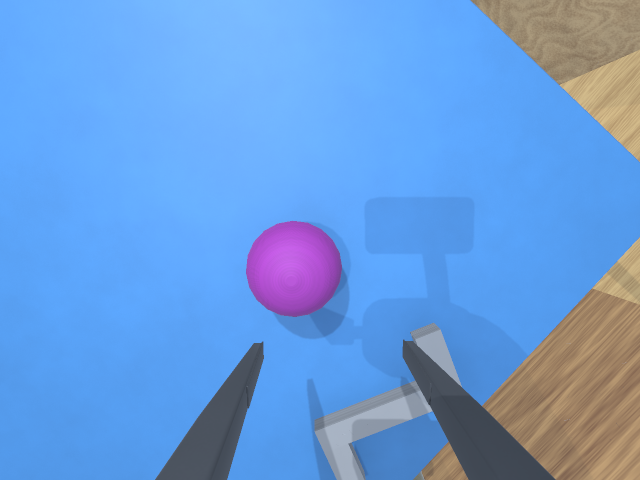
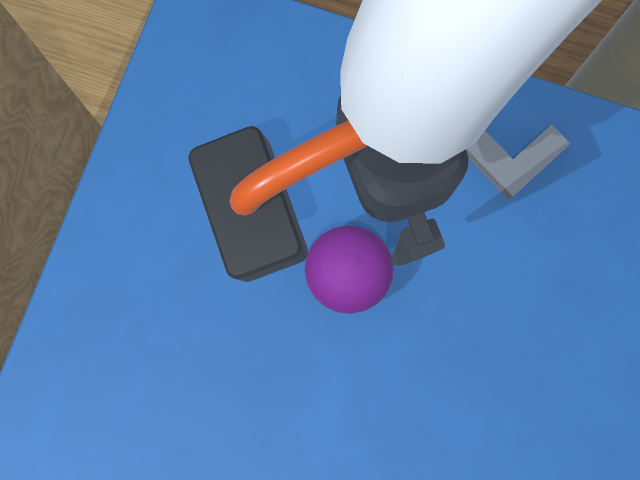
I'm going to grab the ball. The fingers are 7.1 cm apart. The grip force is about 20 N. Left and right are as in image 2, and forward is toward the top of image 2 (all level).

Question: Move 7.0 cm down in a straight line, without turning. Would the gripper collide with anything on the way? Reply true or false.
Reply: true
